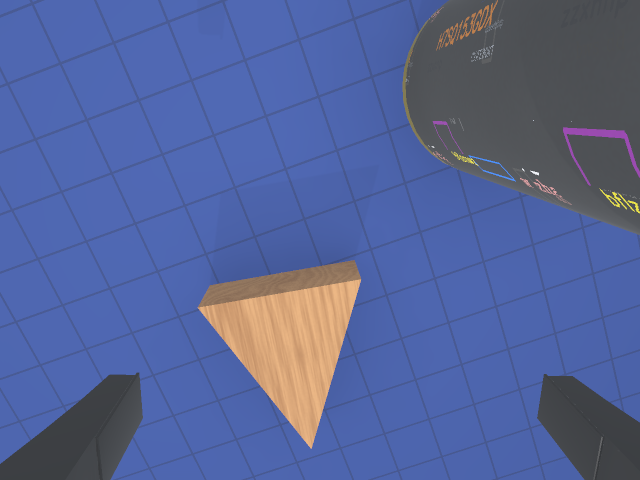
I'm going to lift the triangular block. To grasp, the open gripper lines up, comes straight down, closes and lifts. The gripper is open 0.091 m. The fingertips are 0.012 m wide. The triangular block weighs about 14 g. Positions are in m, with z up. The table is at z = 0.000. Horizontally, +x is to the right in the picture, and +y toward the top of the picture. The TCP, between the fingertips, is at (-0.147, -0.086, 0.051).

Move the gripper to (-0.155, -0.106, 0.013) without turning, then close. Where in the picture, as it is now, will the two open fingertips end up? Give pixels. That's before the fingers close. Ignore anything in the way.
(159, 382) and (450, 382)

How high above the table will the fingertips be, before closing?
0.013 m

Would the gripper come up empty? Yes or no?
No

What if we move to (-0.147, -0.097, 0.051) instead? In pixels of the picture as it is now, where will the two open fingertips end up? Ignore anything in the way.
(145, 435) and (535, 435)

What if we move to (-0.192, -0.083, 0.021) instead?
(12, 325) and (336, 328)
